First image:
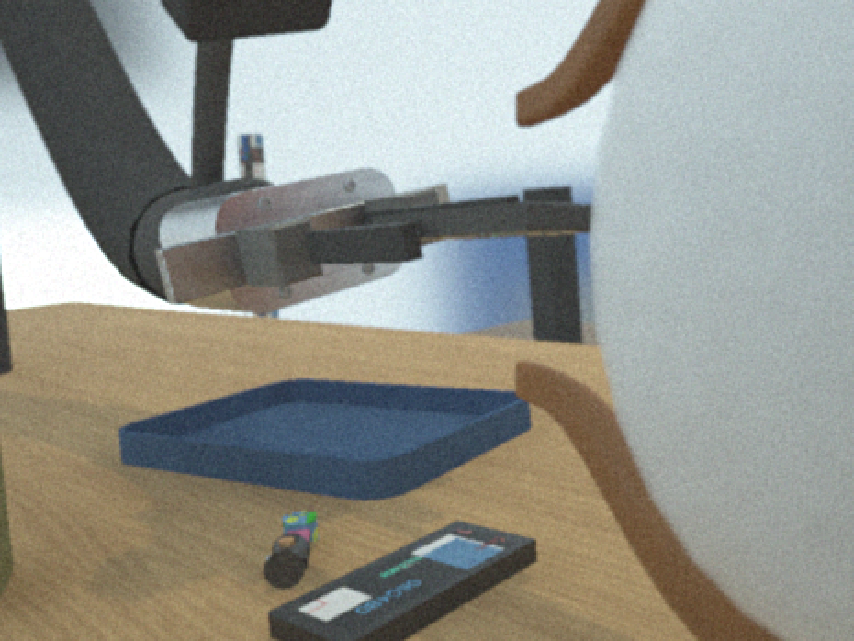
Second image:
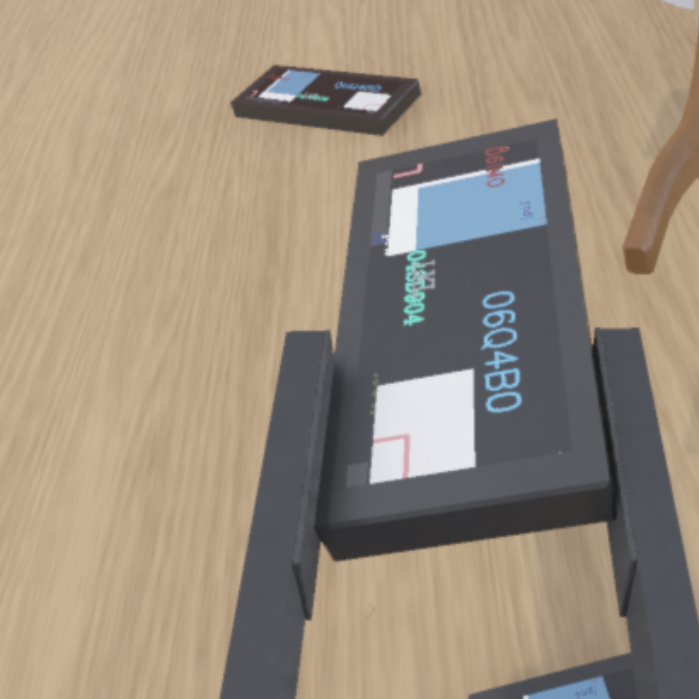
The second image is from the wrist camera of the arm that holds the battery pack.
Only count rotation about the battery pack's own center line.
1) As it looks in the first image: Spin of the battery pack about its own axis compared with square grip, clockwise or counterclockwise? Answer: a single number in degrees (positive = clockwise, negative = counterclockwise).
13.3
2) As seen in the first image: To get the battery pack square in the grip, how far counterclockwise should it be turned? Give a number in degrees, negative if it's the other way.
13.3
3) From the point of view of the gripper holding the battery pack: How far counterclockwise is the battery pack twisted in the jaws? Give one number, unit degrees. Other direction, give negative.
13.3
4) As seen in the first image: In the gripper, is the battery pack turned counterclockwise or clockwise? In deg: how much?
clockwise, 13.3°
